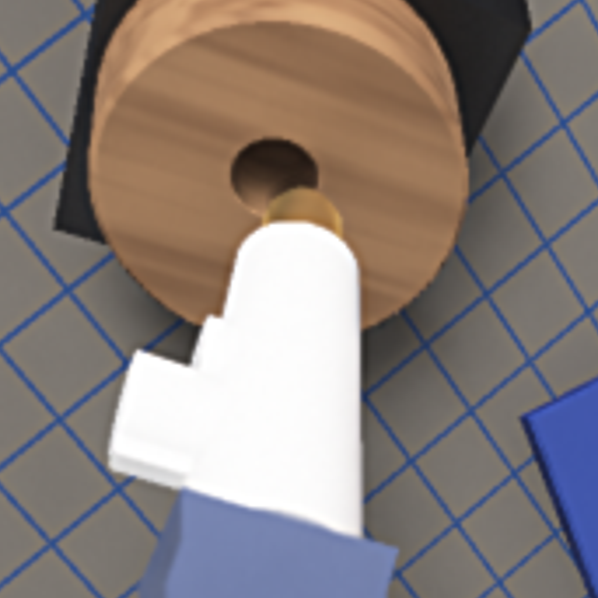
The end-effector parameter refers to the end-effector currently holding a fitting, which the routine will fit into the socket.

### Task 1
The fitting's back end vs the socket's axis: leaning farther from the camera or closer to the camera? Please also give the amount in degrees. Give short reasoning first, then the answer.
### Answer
Tip at [304, 213]
30 mm back along its center line: [281, 417]
If it were straight, that would be at [312, 407]
The difference has a component of 11.0 px farther from the camera
At about 7.72 px/mm, that's 11.0 / 7.72 = 1.4 mm
Its back end leans asin(1.4 / 30) = 3° that way, so its tip points closer to the camera
So: farther, 3°

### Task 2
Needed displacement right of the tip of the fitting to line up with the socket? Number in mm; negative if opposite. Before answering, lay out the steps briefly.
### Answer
Tip at [304, 213], socket at [274, 179]
Gap along the axis ≈ 4.6 mm
Pushed straight in, it lands at [303, 188]
Its miss has a component of 28.1 px right
Scale that way ≈ 9.12 px/mm
Offset = 28.1 / 9.12 = 3.1 mm
So: -3.1

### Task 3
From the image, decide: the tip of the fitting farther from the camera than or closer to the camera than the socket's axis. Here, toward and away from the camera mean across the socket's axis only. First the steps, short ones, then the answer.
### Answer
Tip at [304, 213], socket at [274, 179]
Gap along the axis ≈ 4.6 mm
Pushed straight in, it lands at [303, 188]
Its miss has a component of 8.6 px farther from the camera
Scale that way ≈ 8.08 px/mm
Offset = 8.6 / 8.08 = 1.1 mm
So: farther

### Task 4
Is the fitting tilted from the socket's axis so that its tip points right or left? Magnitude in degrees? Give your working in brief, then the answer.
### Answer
Tip at [304, 213]
30 mm back along its center line: [281, 417]
If it were straight, that would be at [312, 407]
The difference has a component of 31.1 px left
At about 10.42 px/mm, that's 31.1 / 10.42 = 3.0 mm
Its back end leans asin(3.0 / 30) = 6° that way, so its tip points right
So: right, 6°

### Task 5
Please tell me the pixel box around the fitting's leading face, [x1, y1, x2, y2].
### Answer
[273, 187, 334, 238]

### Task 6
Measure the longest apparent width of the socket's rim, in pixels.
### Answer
88 px

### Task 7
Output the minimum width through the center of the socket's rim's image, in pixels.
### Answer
77 px

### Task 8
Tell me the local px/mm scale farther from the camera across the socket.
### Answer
8.1

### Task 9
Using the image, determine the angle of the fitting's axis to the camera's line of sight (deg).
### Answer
39°

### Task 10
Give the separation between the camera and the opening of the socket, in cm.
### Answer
15.5 cm

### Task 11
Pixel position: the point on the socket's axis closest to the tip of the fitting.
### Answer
[275, 205]
